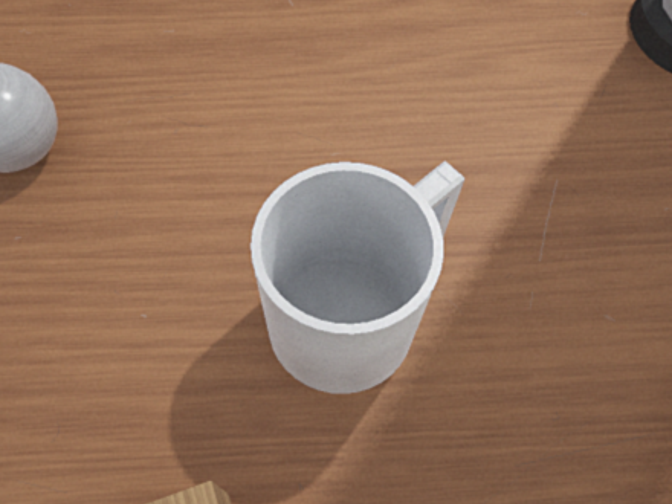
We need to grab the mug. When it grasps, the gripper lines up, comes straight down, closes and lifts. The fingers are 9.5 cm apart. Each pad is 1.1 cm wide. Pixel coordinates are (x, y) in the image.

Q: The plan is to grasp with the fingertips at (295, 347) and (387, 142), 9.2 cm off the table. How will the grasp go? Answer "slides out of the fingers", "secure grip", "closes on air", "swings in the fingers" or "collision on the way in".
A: closes on air
